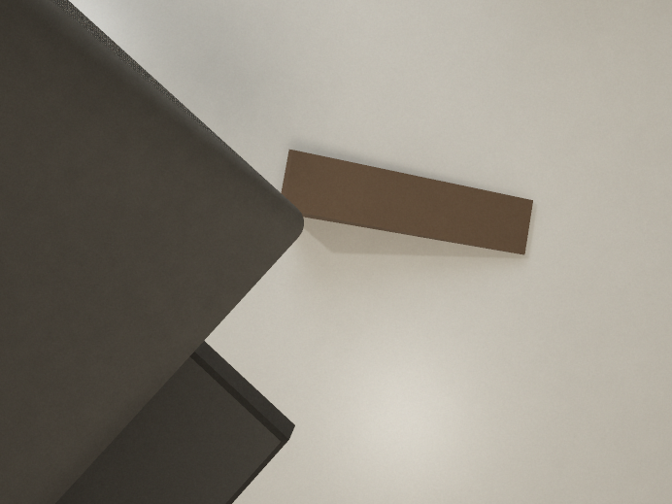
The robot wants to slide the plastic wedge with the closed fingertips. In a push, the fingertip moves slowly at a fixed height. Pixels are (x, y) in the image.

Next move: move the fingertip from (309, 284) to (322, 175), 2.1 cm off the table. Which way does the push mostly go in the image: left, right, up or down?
up

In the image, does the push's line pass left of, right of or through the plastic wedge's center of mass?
Left of it

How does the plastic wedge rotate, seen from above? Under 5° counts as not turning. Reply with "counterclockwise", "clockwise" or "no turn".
clockwise
